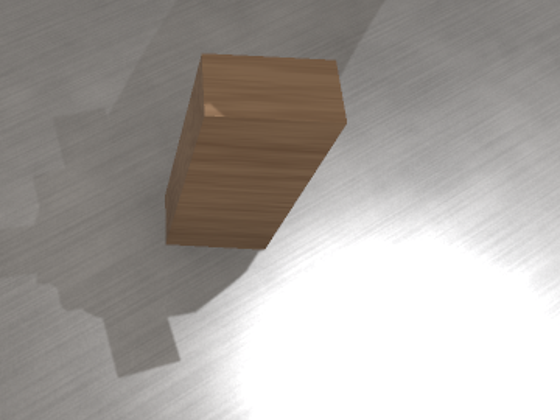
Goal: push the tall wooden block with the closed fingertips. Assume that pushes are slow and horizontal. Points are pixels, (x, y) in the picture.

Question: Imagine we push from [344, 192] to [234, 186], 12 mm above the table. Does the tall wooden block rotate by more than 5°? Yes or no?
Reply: Yes
